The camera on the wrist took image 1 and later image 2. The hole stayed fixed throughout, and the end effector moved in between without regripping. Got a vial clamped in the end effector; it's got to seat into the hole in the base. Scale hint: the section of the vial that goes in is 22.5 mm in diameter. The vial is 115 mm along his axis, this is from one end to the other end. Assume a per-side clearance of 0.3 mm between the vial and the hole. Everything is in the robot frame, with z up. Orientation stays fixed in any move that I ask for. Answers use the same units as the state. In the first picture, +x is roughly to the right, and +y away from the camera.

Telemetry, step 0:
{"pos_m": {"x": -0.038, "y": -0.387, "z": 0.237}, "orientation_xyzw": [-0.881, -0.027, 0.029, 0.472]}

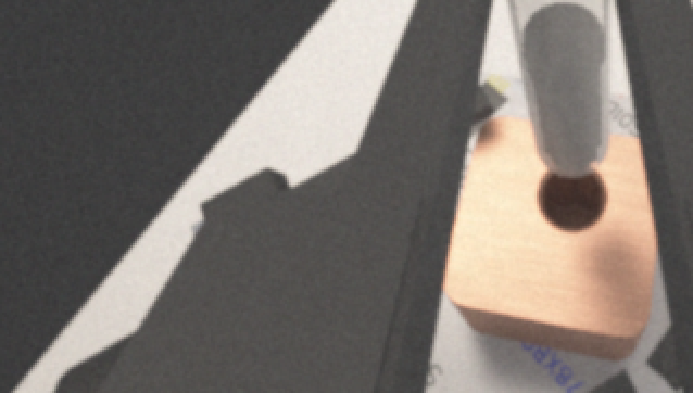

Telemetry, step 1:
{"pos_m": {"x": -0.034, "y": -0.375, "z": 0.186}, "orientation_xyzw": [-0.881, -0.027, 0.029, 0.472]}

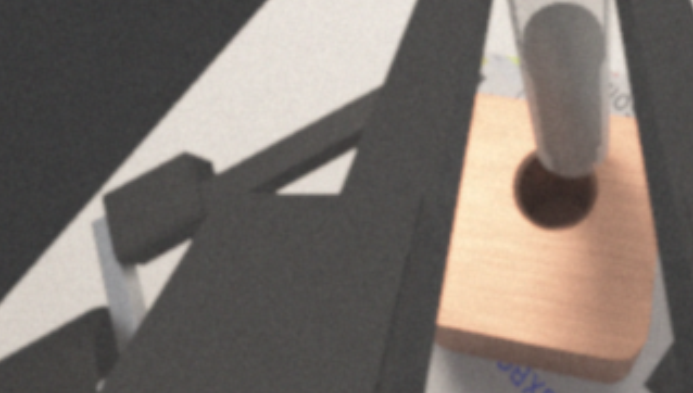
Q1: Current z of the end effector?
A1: 0.186 m
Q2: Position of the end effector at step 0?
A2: {"x": -0.038, "y": -0.387, "z": 0.237}
